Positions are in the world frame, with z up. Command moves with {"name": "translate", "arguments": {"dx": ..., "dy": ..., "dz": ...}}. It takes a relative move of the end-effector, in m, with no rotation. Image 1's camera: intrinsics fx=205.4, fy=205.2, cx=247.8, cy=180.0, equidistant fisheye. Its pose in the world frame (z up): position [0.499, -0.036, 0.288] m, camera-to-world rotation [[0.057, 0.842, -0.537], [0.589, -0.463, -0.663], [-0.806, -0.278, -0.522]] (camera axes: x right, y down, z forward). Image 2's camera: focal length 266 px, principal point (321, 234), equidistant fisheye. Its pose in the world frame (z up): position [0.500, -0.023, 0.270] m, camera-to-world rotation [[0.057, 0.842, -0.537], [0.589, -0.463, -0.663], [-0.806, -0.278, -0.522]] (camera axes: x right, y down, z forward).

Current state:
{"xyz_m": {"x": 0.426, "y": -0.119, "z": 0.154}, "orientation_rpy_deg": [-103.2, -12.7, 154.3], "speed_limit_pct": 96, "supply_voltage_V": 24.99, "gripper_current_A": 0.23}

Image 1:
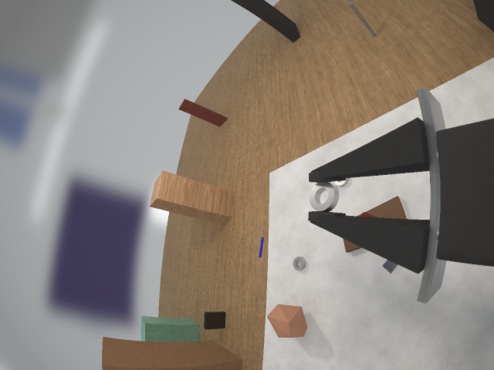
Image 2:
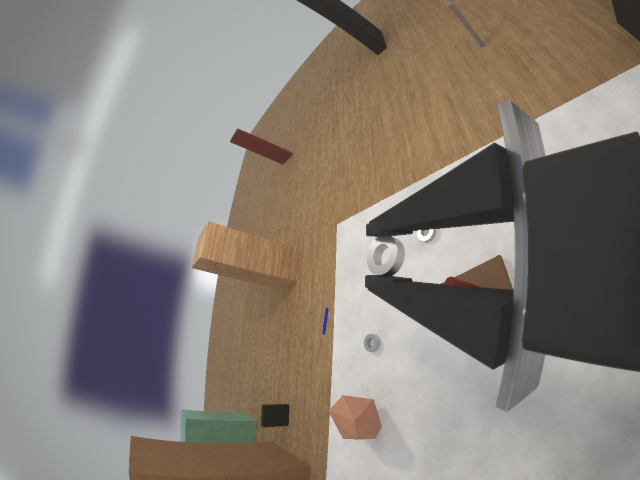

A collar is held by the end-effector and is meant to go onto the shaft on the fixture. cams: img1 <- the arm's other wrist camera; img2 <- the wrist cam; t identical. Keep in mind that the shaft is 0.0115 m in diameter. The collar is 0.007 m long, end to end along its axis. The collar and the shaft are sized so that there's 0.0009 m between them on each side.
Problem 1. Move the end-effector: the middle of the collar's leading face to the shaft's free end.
{"name": "translate", "arguments": {"dx": 0.003, "dy": -0.002, "dz": -0.081}}
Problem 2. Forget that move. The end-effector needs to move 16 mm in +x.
{"name": "translate", "arguments": {"dx": 0.016, "dy": 0.000, "dz": 0.000}}
